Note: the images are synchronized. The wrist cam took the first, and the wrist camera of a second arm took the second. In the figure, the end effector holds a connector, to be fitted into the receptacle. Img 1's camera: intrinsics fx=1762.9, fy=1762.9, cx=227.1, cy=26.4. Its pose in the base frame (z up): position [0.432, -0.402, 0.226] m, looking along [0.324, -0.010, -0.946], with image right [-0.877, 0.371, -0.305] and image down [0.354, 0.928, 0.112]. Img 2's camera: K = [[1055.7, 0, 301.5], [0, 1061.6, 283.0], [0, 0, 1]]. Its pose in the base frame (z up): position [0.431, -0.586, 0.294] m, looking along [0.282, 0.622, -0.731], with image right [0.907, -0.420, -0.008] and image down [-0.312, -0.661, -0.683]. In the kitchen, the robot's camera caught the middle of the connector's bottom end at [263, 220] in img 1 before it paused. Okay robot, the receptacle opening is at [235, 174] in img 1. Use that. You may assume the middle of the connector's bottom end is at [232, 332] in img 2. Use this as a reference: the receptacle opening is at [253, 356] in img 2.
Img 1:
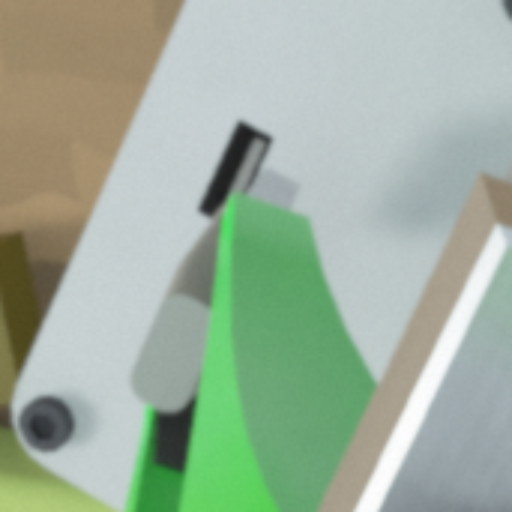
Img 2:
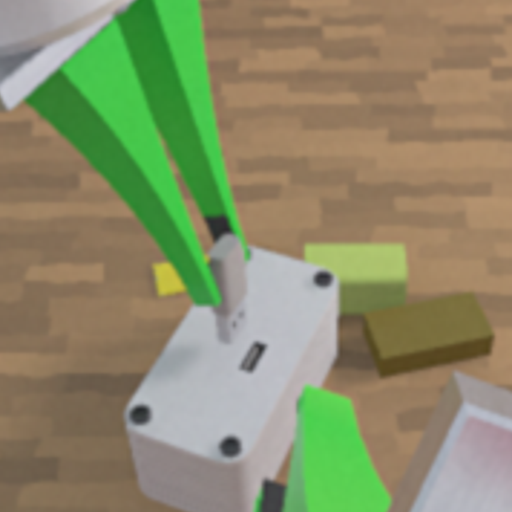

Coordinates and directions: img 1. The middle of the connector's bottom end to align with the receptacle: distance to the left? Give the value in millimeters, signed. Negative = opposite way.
+6

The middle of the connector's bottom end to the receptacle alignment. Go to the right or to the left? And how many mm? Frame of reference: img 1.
6 mm left

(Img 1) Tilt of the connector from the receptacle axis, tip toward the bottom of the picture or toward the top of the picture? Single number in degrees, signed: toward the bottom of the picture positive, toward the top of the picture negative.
-10

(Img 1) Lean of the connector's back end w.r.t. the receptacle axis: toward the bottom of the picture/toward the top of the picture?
Down

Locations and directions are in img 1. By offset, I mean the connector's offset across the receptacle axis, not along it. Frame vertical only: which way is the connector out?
Toward the bottom

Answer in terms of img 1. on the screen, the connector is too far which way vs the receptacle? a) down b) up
a

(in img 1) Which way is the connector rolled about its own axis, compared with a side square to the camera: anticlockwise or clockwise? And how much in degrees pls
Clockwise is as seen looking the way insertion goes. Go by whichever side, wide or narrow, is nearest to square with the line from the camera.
9 deg anticlockwise
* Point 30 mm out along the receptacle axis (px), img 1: [143, 232]
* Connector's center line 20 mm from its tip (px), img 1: [211, 297]
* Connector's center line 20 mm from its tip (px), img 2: [227, 280]
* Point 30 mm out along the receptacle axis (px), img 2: [249, 292]
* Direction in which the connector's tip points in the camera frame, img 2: [0.04, 0.80, 0.60]
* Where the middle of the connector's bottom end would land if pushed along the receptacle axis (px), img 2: [234, 350]
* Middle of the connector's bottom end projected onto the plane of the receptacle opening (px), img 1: [285, 203]

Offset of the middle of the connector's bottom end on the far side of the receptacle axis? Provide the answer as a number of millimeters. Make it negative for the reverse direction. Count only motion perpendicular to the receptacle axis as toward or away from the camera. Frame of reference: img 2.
+3

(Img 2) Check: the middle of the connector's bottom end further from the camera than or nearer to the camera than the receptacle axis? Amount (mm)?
3 mm further

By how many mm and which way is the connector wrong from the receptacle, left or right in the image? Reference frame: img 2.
6 mm left

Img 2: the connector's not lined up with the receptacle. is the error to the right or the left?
to the left

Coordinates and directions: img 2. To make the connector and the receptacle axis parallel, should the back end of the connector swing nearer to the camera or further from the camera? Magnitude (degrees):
10 deg nearer
